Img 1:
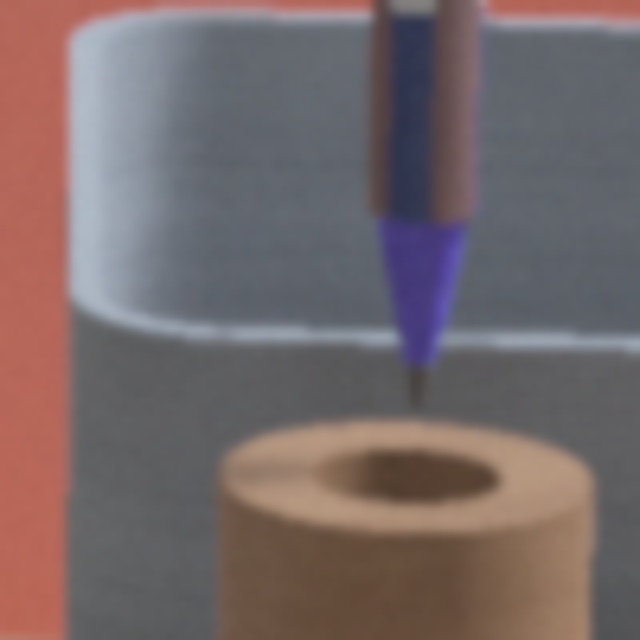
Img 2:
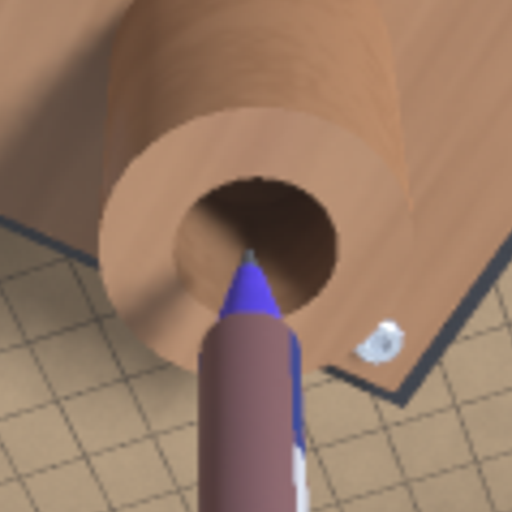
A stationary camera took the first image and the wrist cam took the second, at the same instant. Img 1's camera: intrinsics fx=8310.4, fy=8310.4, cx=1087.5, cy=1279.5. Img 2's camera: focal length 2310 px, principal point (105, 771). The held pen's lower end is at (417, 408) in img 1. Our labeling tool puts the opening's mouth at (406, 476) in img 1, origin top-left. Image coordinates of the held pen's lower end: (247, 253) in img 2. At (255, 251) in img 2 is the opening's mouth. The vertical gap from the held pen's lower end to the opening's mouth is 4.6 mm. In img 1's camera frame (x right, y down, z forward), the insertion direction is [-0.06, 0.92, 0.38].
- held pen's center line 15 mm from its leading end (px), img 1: (422, 213)
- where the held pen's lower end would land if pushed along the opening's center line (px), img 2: (247, 225)
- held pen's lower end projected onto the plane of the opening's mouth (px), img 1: (415, 466)
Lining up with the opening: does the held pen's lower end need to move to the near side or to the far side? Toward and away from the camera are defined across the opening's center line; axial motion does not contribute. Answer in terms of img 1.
near side
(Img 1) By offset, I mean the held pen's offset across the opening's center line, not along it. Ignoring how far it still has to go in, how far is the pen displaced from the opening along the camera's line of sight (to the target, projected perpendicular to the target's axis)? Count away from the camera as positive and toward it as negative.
+2.6 mm
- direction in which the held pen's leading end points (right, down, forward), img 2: [0.03, -0.70, 0.71]
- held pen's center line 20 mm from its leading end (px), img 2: (250, 387)
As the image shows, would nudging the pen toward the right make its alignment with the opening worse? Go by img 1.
Yes
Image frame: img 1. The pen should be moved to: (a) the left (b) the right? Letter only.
a
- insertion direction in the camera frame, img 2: [0.03, -0.70, 0.71]
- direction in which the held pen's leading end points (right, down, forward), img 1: [-0.05, 0.93, 0.38]
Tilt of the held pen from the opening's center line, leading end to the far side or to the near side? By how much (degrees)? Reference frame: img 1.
0 degrees
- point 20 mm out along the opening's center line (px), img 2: (259, 381)
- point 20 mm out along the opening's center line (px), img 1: (413, 217)
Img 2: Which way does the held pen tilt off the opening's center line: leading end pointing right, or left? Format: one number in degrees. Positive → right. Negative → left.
0
